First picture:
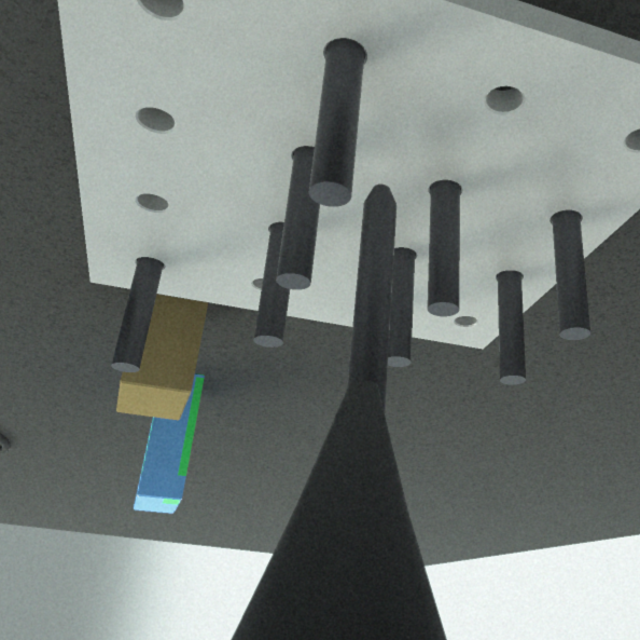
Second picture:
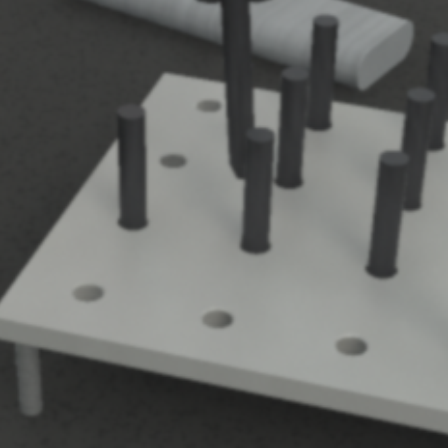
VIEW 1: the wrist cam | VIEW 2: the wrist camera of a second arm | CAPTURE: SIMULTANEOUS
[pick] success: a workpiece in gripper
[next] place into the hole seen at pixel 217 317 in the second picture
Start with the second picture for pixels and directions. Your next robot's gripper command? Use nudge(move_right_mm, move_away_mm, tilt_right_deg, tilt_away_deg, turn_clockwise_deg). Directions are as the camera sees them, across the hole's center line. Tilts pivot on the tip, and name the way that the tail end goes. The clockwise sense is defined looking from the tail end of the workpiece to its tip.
nudge(-4.6, -43.8, 4, 0, 0)
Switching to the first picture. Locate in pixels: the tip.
[381, 190]
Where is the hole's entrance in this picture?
[156, 120]
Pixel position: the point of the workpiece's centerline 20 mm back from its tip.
[375, 275]
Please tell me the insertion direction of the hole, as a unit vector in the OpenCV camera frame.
[0.02, -0.88, 0.47]
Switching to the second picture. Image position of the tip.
[243, 175]
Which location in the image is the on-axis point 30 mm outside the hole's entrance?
[220, 198]
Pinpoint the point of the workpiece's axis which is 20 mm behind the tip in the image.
[239, 98]
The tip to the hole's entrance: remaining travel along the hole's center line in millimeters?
9.2 mm
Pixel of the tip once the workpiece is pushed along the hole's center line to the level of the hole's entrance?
[241, 209]
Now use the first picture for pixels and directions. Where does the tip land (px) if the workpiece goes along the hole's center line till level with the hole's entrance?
[384, 152]
